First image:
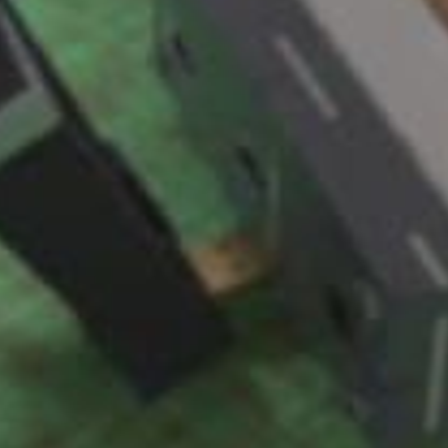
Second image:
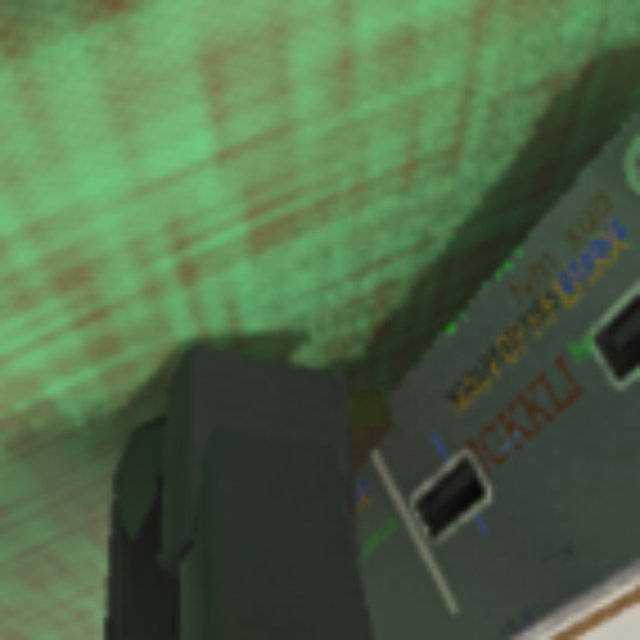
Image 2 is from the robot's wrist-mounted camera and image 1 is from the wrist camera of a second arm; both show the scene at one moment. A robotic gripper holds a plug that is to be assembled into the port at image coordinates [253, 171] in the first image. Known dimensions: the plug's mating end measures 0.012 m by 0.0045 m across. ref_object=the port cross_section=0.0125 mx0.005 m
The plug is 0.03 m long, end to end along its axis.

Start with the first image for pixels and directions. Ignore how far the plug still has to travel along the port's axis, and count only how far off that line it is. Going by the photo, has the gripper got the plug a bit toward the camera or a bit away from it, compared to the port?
A bit away from the camera, 3.2 mm.
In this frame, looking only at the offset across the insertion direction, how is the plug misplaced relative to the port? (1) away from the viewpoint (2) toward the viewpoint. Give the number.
1
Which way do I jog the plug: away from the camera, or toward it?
toward
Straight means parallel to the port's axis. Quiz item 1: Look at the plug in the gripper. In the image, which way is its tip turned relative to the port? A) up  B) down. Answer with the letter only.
A
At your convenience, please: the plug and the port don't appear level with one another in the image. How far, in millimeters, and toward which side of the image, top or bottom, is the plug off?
Toward the bottom, 13.7 mm
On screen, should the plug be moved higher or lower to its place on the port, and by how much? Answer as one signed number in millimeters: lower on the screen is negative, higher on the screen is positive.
+13.7 mm
